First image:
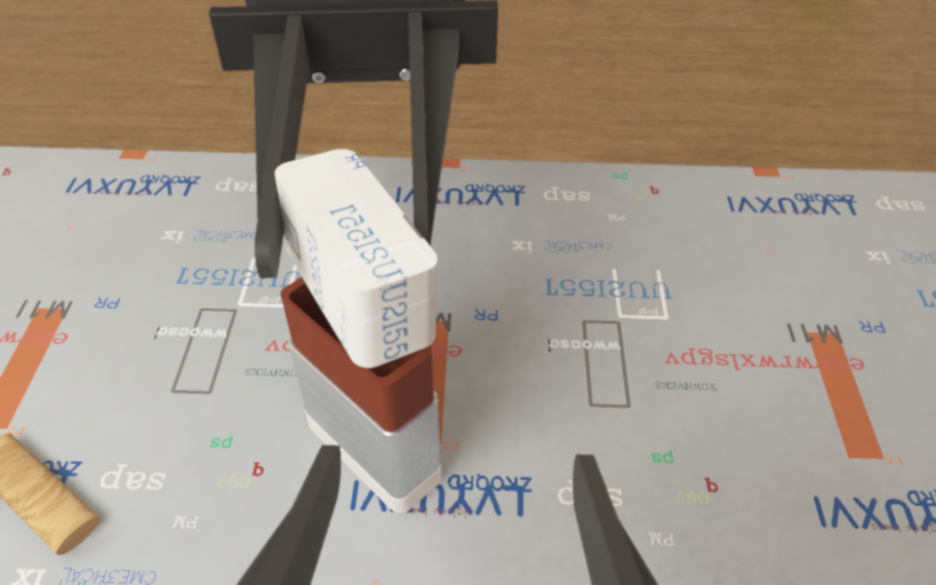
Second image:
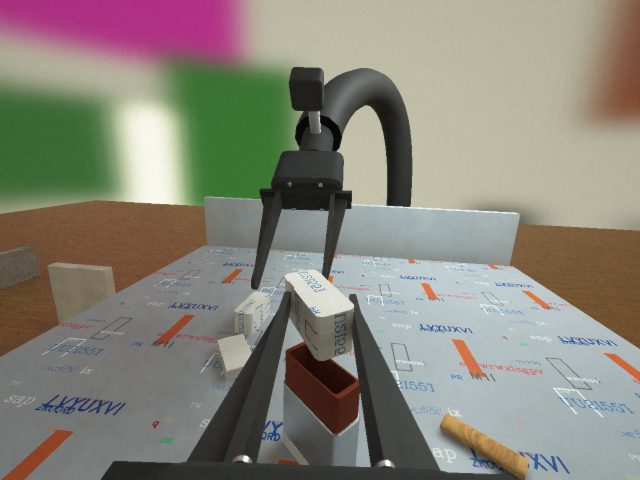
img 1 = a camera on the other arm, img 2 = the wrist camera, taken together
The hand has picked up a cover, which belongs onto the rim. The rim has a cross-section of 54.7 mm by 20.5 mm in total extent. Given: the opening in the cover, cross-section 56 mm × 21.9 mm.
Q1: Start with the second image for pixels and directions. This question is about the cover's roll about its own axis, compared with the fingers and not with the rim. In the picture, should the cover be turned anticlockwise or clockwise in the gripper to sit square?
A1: clockwise

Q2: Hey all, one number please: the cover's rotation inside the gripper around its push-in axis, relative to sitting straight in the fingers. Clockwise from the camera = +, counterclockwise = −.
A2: -26.0°

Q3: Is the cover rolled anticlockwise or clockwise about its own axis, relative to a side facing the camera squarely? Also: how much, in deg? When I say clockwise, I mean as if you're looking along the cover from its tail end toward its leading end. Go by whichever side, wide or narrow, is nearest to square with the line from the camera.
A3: 23.7° anticlockwise

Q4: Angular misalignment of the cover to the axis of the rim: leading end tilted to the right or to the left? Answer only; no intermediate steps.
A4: Right

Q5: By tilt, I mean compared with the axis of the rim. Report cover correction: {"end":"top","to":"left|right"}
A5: {"end":"top","to":"right"}

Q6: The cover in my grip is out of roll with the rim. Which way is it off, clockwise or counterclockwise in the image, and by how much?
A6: Clockwise, by 15.5°.

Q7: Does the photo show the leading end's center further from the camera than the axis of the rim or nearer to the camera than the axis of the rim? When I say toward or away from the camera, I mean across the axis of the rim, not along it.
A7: Further

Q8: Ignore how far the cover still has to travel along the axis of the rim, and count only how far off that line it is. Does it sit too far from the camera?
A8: Yes.

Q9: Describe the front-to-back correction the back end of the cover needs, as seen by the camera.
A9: Leaning away from the camera

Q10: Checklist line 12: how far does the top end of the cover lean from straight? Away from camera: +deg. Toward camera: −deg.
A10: -3.5°
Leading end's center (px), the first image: (357, 290)
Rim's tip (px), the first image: (353, 320)
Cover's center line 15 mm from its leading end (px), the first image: (354, 251)
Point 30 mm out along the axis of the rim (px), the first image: (343, 253)
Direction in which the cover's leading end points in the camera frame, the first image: [-0.04, 0.72, 0.69]
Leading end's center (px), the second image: (316, 328)
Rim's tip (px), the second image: (320, 365)
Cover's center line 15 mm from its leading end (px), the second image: (316, 308)
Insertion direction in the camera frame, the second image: [-0.04, 0.97, 0.25]
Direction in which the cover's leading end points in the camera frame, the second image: [0.00, 0.95, 0.31]
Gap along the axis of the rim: 22.4 mm
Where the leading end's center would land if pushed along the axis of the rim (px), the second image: (315, 357)
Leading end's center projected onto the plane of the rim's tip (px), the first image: (364, 339)

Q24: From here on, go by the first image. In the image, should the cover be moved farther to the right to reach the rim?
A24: No

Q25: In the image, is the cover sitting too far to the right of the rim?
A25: Yes
